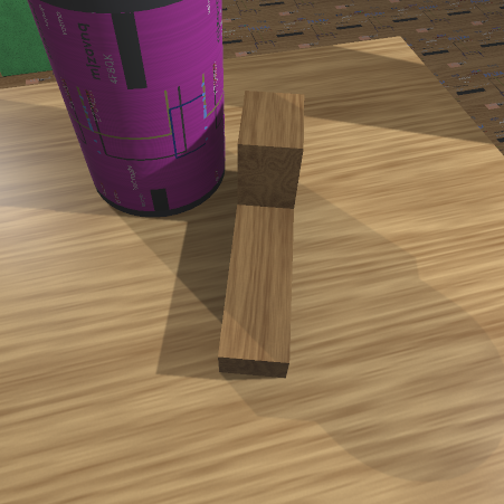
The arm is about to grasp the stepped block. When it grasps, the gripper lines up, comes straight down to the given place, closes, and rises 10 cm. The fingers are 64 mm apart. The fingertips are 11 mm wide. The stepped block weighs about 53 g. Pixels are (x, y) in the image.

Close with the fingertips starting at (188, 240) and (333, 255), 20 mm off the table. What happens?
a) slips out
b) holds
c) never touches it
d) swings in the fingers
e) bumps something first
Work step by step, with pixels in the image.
Way in: clear.
Between the pads: nothing. They close 4 mm short of it.
Answer: c
